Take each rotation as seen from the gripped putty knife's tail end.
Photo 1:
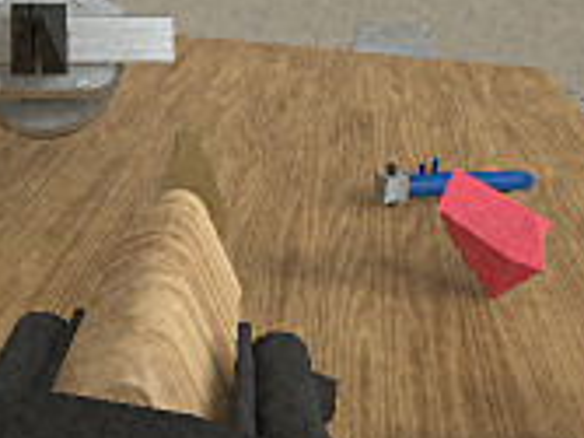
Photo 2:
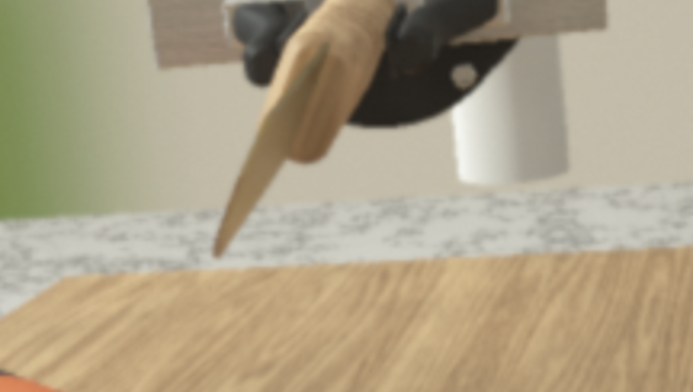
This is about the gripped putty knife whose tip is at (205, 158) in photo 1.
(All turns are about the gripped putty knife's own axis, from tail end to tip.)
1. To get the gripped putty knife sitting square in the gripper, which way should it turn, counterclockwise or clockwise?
Clockwise
